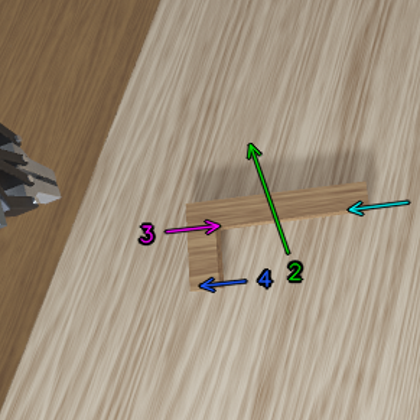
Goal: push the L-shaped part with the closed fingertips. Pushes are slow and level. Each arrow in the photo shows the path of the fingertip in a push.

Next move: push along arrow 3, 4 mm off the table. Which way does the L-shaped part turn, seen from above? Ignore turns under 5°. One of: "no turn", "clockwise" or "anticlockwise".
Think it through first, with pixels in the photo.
The push goes from [166, 231] to [218, 226].
In the photo, it goes mostly right.
The center of mass is at [261, 219].
The push's line passes through the center of mass.
Pushing right, through the center of mass, slides it with almost no turn.
Answer: no turn
